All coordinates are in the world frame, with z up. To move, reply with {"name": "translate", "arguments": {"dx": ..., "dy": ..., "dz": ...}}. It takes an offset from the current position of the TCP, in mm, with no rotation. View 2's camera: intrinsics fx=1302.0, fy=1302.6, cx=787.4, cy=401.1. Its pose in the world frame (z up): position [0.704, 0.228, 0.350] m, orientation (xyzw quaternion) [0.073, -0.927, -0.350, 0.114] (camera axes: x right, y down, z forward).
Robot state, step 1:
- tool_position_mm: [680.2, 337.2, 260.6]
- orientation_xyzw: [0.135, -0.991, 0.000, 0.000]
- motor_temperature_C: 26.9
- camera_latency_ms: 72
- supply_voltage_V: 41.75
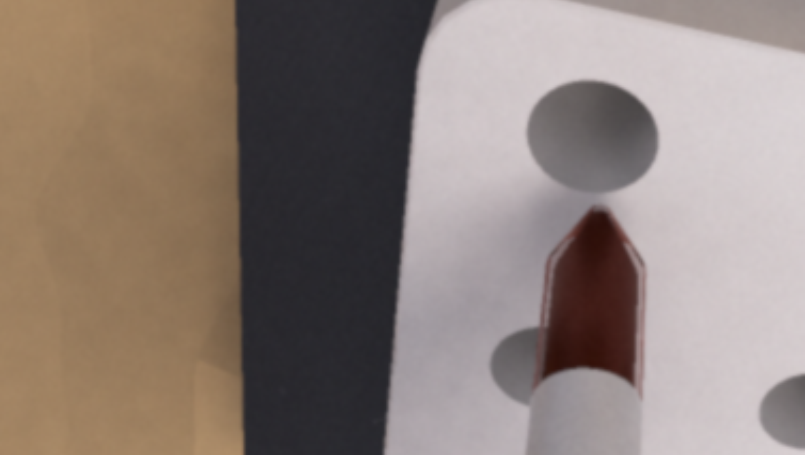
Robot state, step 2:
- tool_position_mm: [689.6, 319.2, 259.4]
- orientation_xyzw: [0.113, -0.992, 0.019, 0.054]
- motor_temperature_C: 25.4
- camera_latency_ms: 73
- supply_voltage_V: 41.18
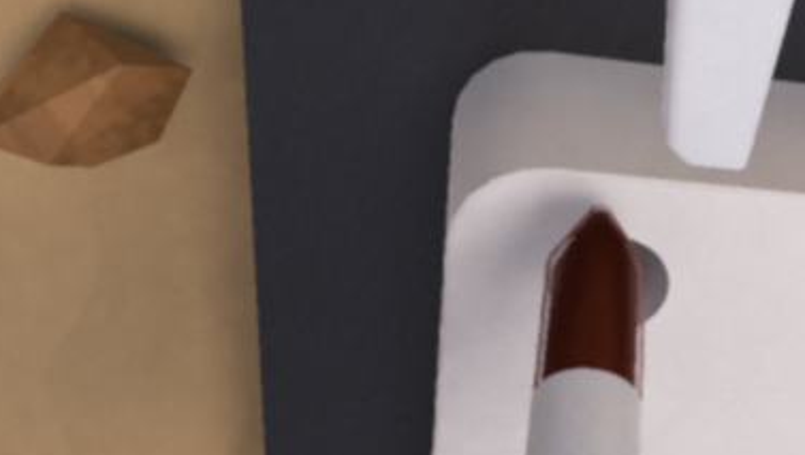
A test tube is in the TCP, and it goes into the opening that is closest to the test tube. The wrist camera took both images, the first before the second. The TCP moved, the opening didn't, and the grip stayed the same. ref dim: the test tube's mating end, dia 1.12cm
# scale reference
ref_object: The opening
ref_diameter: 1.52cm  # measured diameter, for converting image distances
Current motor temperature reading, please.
25.4 C

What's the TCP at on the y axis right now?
319.2
